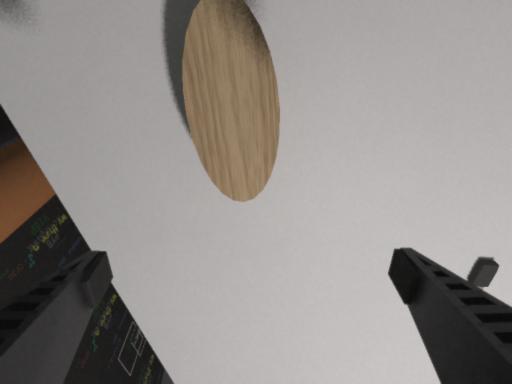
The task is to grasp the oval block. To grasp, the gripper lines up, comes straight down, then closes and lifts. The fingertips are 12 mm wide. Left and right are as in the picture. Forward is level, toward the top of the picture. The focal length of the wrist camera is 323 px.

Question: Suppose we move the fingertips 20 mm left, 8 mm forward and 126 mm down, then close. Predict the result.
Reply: It's held firmly, and lifts cleanly.
